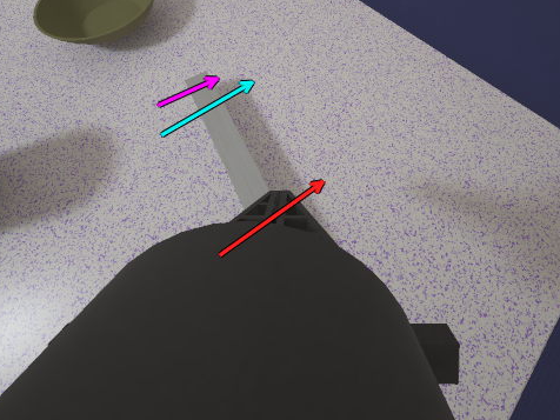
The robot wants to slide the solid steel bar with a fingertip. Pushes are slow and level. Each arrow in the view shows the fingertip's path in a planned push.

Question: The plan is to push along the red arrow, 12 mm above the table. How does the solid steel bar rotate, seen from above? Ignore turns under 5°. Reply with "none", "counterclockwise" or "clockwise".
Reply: counterclockwise
